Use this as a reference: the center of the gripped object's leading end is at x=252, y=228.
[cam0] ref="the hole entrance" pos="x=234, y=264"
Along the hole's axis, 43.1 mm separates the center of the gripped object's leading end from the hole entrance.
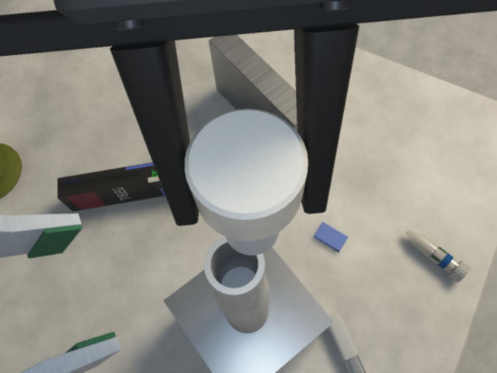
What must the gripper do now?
Move the gripped object 8.0 mm left. Then slide it straight in.
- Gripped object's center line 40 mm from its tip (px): x=246, y=171
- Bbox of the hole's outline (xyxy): [210, 240, 258, 288]
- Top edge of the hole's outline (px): x=234, y=240
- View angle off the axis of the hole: 14°
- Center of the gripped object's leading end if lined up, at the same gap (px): x=225, y=230
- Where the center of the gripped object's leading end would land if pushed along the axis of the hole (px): x=255, y=262
